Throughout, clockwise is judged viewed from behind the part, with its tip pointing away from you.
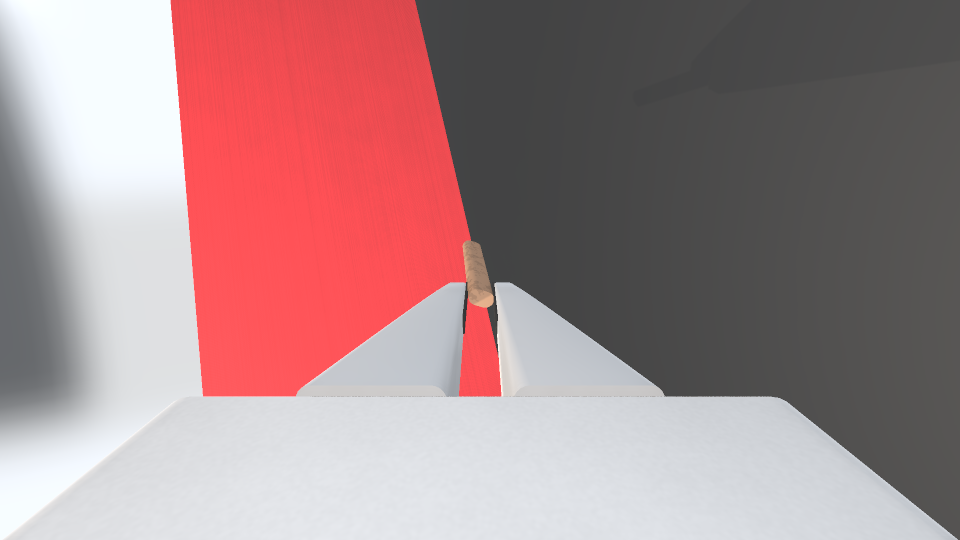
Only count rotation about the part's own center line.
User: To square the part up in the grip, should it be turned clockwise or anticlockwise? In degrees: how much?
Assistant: anticlockwise, 20°
